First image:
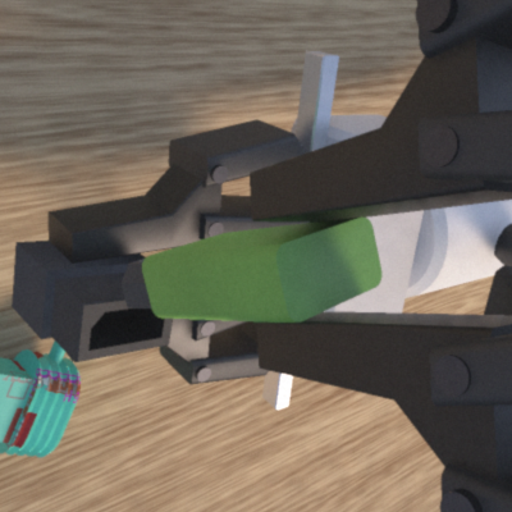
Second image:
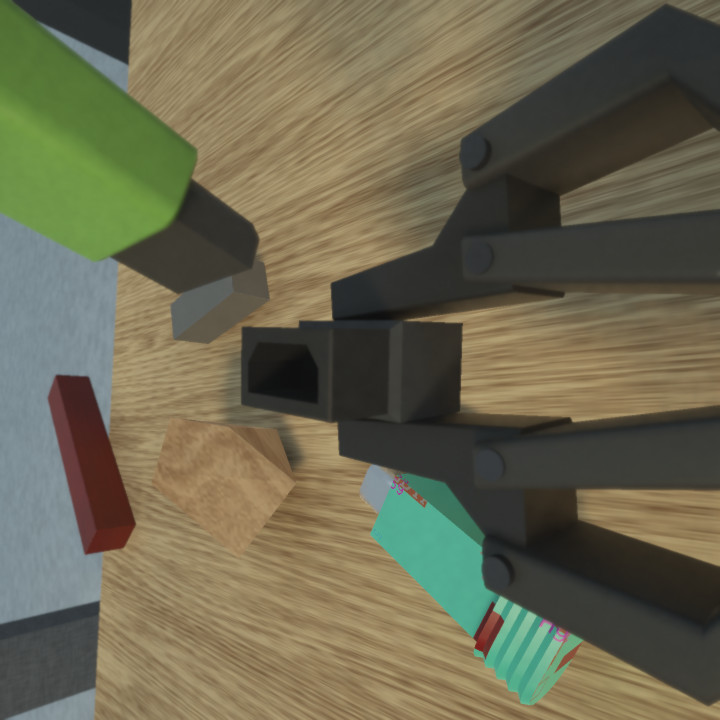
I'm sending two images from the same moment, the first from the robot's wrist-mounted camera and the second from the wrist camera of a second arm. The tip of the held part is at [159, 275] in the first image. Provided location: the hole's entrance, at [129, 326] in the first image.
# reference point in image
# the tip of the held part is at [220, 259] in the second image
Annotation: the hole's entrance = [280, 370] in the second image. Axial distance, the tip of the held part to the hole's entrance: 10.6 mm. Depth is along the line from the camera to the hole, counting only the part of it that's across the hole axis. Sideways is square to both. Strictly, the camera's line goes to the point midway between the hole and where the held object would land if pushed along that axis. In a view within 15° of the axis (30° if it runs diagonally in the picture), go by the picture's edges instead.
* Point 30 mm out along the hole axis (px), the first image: [203, 393]
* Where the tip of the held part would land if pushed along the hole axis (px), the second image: [277, 266]
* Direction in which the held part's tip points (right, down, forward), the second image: [0.62, 0.38, 0.69]
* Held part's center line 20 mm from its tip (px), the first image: [217, 272]
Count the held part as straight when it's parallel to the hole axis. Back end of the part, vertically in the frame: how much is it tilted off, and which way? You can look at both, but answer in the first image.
19°, up
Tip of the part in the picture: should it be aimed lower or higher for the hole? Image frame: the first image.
higher
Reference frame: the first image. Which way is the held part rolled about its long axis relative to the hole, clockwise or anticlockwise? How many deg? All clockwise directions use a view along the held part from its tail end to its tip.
Anticlockwise, 10°
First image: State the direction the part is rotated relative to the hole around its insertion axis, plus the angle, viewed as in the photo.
counterclockwise, 10°
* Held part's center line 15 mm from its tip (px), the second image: [127, 199]
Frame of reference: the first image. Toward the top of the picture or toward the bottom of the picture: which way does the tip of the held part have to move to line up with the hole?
Down
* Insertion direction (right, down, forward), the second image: [0.69, -0.03, 0.72]
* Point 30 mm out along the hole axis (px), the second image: [85, 381]
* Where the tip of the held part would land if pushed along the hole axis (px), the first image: [134, 256]
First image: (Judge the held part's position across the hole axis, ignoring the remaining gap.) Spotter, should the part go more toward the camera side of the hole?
No
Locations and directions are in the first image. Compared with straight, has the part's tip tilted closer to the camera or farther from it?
Farther from the camera.
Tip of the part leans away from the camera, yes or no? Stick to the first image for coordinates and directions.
Yes
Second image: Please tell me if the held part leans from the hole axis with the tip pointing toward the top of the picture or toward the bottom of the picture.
Down
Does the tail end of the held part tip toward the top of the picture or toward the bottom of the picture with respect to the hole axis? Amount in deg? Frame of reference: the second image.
Up, 24°
